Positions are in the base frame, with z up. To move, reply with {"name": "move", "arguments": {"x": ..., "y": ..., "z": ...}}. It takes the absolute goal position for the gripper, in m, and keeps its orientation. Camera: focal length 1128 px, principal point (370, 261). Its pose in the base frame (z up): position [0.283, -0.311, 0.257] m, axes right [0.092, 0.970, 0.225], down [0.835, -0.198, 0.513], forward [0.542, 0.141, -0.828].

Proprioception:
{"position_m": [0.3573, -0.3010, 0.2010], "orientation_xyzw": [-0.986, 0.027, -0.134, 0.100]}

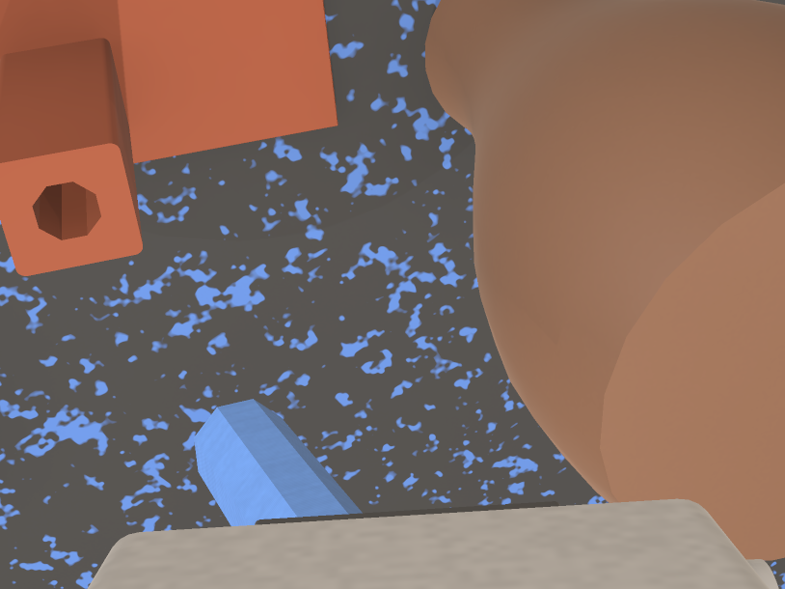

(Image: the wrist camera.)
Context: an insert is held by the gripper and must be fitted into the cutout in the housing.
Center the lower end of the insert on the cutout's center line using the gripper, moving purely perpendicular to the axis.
{"name": "move", "arguments": {"x": 0.3683, "y": -0.3225, "z": 0.2010}}
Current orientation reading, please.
[-0.986, 0.027, -0.134, 0.100]
